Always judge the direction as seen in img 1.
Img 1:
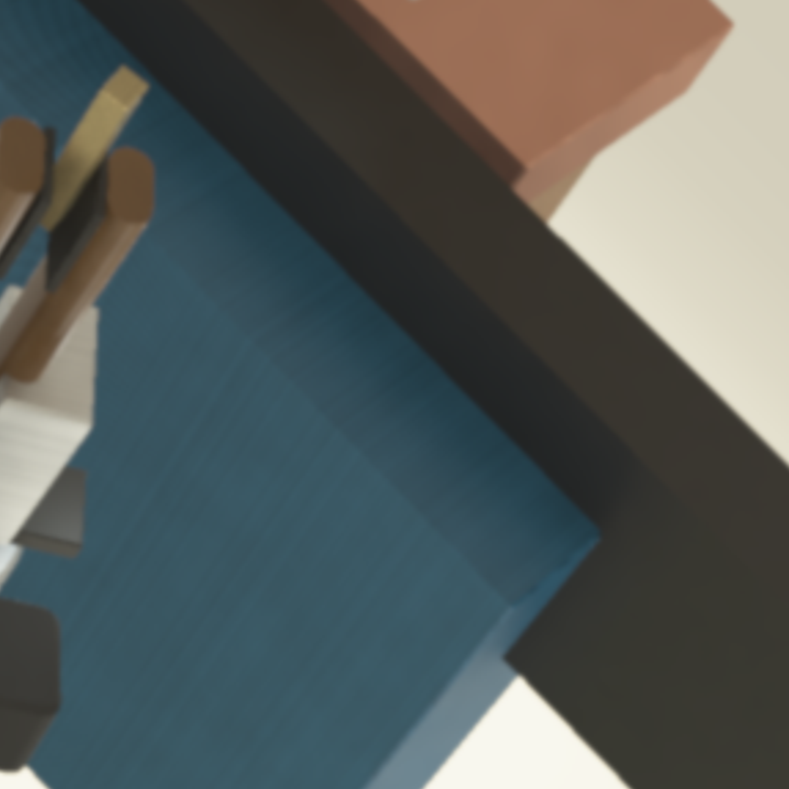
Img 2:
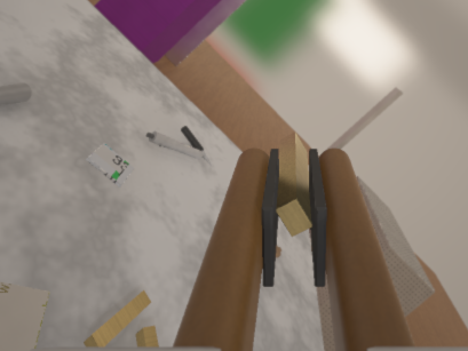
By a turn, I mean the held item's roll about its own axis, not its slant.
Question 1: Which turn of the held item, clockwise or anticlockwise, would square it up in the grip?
anticlockwise
